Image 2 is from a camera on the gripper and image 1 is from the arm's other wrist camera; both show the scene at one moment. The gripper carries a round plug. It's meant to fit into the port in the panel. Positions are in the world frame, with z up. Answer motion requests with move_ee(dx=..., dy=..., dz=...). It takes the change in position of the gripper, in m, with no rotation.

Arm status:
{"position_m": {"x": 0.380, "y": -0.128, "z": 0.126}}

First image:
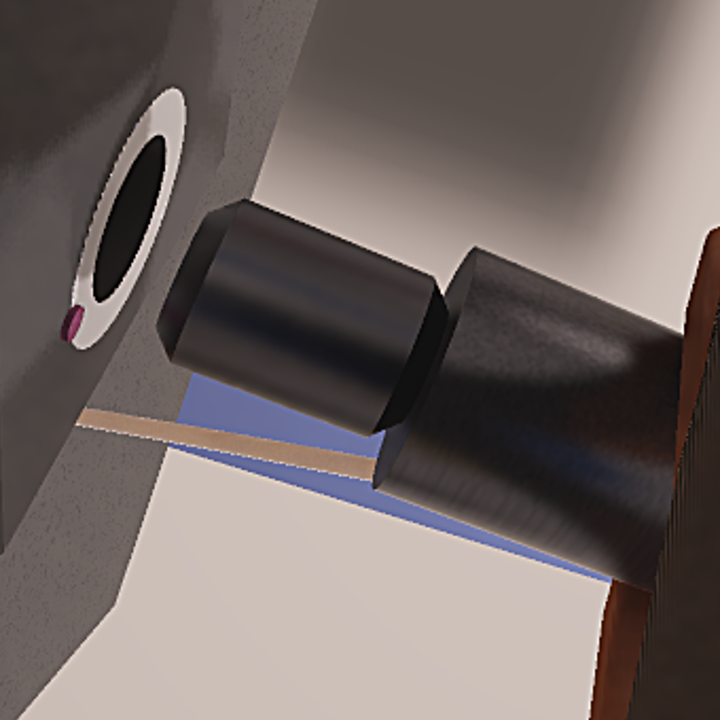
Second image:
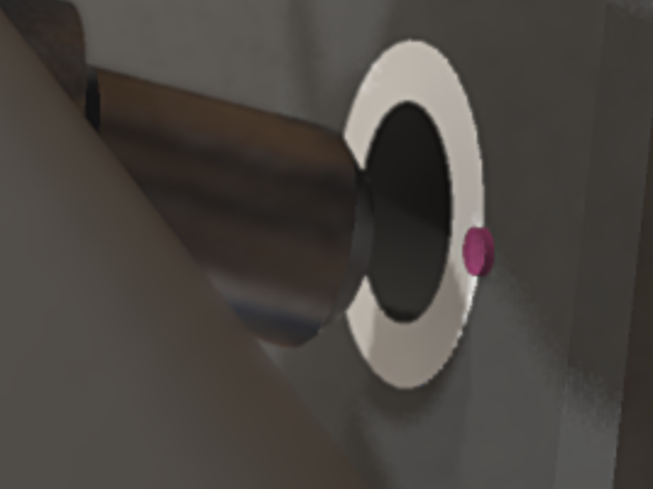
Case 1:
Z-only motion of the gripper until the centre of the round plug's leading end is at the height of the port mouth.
move_ee(dx=0.000, dy=0.000, dz=-0.004)
